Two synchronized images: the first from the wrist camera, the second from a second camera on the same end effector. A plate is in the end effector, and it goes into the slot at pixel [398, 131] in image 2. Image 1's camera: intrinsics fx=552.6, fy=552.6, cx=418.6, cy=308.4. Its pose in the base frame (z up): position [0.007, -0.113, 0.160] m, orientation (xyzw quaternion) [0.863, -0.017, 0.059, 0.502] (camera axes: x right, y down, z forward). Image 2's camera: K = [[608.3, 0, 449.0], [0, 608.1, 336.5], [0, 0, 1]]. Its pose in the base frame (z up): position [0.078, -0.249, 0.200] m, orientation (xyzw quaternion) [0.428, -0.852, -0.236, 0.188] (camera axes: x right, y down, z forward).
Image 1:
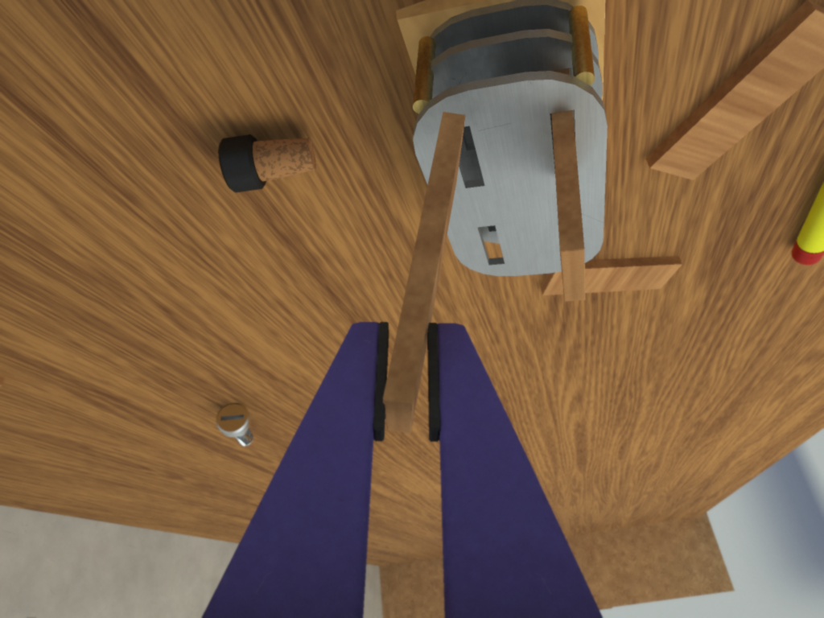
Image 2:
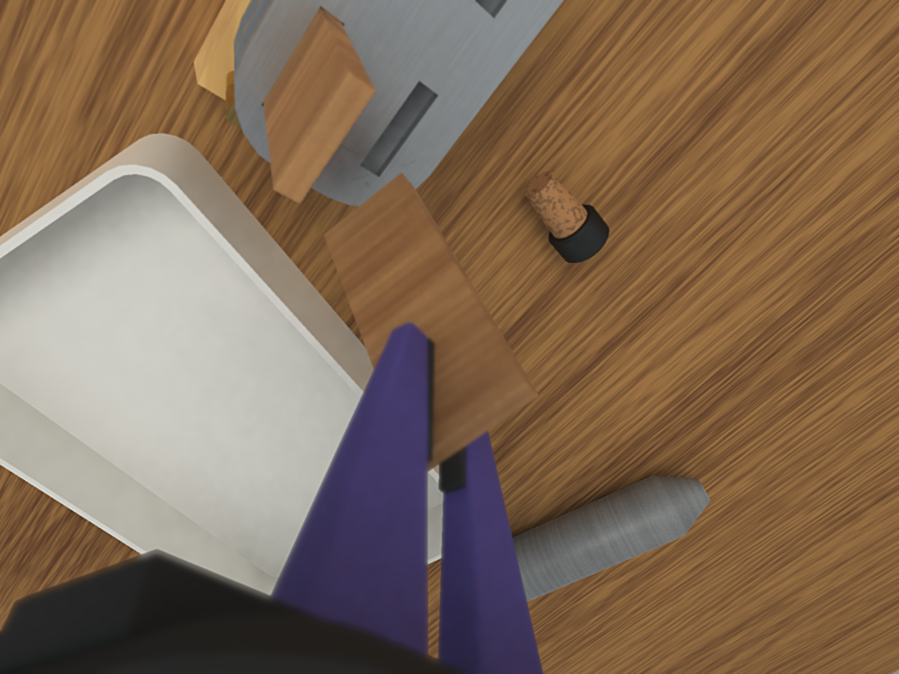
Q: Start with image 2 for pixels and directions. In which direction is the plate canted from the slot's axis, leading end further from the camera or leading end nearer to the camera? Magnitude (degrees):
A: 5.6 deg nearer

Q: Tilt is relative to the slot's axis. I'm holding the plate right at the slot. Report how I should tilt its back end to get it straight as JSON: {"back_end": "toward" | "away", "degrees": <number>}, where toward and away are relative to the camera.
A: {"back_end": "toward", "degrees": 5.6}

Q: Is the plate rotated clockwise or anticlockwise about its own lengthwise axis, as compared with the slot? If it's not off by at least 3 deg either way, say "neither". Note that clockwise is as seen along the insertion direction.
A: clockwise

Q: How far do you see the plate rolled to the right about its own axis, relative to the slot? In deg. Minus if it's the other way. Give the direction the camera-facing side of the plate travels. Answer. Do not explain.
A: 16.9

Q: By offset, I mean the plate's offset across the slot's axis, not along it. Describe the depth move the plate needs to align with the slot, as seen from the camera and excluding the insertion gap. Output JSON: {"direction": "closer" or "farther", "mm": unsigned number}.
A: {"direction": "closer", "mm": 10.2}

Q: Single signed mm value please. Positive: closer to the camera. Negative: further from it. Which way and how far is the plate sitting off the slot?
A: -10.2
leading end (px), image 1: (450, 148)
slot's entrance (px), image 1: (467, 159)
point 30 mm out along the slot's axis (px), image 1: (464, 246)
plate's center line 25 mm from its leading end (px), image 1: (434, 231)
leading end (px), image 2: (368, 210)
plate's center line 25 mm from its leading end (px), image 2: (397, 271)
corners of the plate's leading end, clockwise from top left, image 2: (323, 234), (401, 171), (413, 186), (337, 246)
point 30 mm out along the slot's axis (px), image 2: (426, 186)
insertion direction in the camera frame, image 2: [-0.26, -0.64, 0.72]
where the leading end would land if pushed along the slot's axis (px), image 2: (360, 187)
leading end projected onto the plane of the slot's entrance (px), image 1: (452, 114)

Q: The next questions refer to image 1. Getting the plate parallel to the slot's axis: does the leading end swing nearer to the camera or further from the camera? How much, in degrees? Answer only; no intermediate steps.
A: 1.4 deg further

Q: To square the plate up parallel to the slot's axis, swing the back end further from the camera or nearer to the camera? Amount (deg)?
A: 1.4 deg nearer
